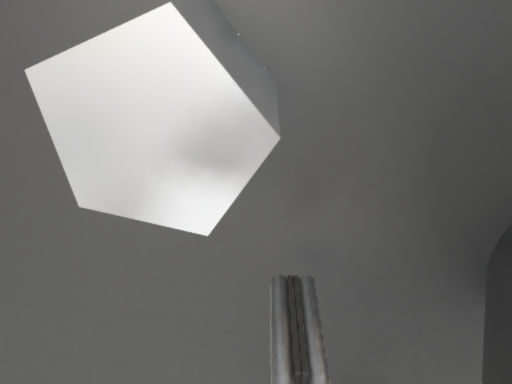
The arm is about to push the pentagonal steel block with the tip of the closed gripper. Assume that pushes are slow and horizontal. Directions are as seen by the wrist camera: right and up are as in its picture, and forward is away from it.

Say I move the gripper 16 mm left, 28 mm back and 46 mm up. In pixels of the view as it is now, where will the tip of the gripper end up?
[235, 131]

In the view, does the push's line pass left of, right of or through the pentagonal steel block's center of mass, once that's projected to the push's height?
Right of it

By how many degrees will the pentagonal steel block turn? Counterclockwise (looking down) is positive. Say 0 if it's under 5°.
21

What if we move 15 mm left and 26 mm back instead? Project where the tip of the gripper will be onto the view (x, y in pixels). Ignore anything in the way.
[241, 321]

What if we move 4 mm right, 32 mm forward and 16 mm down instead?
[294, 305]
